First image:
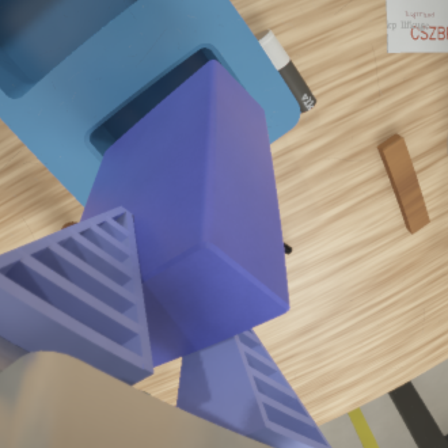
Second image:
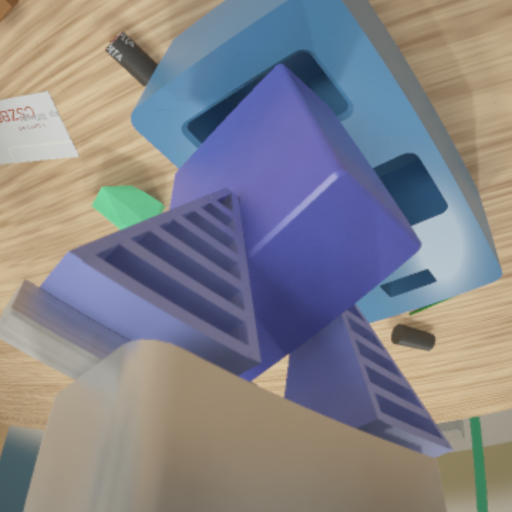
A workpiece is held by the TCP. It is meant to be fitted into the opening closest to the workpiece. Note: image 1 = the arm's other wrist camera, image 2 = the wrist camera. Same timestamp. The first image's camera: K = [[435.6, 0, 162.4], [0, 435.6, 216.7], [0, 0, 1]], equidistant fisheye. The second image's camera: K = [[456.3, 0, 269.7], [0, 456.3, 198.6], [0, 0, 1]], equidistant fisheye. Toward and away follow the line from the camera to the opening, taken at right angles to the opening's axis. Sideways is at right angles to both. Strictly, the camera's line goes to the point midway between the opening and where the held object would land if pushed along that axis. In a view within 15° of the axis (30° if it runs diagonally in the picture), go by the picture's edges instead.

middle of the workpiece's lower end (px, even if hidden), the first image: [180, 132]
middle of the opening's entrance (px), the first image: [168, 120]
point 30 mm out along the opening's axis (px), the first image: [177, 143]
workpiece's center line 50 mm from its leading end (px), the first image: [167, 224]
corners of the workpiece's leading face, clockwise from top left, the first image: [105, 152], [213, 59], [263, 111], [154, 191]
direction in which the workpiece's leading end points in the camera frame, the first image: [0.11, -0.68, 0.73]
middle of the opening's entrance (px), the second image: [264, 119]
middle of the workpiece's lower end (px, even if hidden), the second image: [252, 143]
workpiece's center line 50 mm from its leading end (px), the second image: [265, 213]
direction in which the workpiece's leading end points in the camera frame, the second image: [-0.11, -0.50, 0.86]
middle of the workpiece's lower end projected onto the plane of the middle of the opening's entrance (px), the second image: [256, 118]
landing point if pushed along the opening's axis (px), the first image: [176, 121]

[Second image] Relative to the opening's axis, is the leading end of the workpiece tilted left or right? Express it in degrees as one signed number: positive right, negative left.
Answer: -8

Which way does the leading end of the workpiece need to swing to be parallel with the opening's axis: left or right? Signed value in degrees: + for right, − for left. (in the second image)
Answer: 8

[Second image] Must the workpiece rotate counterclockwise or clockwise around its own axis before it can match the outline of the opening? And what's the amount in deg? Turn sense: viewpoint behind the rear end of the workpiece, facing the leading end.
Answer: clockwise, 9°

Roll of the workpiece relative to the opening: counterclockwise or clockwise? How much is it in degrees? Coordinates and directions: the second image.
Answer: counterclockwise, 9°

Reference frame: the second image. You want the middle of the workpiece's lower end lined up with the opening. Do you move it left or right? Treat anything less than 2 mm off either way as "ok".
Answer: right

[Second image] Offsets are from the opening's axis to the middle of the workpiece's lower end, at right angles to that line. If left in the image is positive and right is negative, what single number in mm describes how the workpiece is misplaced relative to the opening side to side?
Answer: +3.1 mm

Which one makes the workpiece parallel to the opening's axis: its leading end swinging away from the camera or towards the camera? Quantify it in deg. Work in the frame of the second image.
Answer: towards, 17°

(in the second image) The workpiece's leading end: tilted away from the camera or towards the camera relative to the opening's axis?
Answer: away
